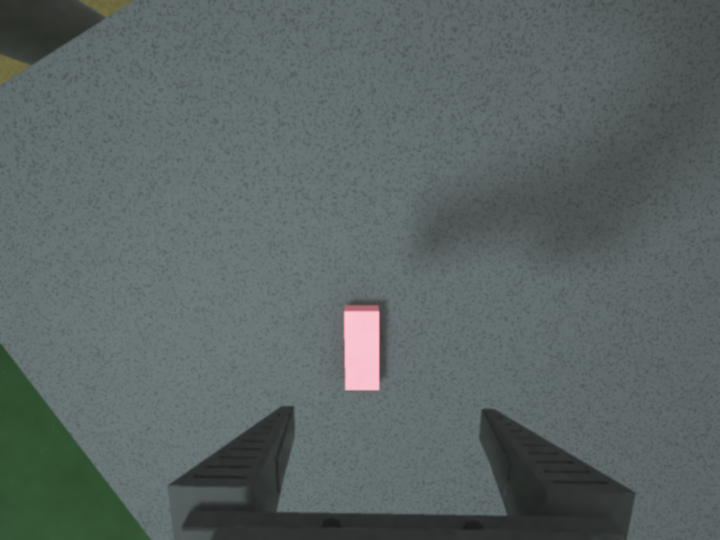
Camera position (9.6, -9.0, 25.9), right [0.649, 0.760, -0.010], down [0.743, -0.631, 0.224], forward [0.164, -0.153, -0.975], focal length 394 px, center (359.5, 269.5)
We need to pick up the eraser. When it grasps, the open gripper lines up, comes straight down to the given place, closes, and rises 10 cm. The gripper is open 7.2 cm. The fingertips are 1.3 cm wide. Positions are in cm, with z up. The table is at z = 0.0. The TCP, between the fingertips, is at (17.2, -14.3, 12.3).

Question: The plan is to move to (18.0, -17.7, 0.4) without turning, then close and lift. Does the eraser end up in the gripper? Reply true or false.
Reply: true

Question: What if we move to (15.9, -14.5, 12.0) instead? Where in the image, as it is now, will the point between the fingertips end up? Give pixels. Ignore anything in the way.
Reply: (360, 397)

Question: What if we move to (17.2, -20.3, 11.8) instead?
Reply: (277, 496)

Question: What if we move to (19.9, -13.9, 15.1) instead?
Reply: (452, 524)

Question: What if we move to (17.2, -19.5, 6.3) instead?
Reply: (308, 411)

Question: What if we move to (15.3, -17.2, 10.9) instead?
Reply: (302, 411)

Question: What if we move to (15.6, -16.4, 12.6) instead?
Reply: (316, 430)

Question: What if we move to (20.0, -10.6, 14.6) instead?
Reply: (530, 456)

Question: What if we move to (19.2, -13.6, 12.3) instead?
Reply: (431, 446)
